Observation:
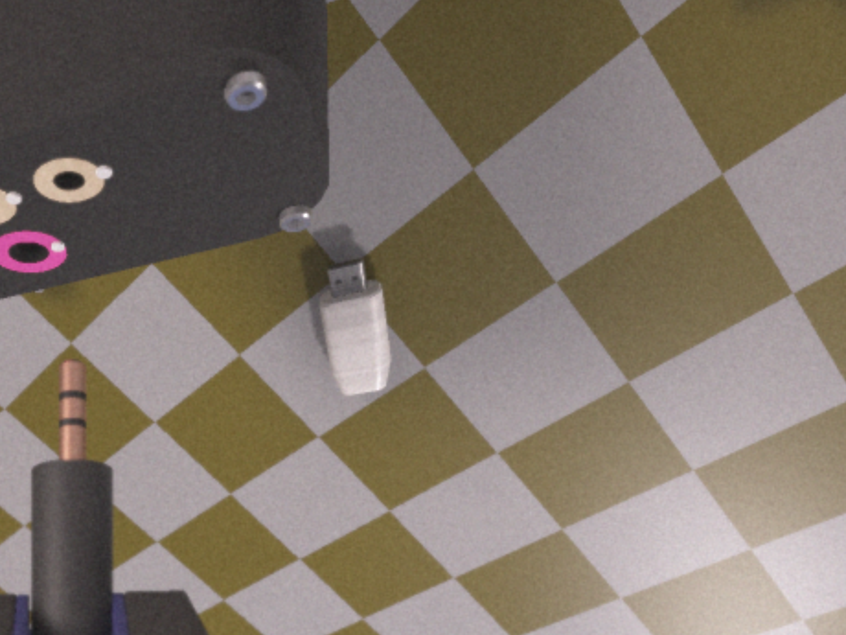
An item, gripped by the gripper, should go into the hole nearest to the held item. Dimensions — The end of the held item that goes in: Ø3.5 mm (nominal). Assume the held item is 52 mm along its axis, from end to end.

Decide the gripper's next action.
It's lined up and straight, so push it straight in.
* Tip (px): (72,363)
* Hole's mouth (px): (69,180)
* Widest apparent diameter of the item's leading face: 19 px
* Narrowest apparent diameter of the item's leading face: 8 px
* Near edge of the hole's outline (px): (69,170)
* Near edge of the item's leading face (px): (72,359)
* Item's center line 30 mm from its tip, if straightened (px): (72,595)
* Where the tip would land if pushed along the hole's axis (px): (72,180)
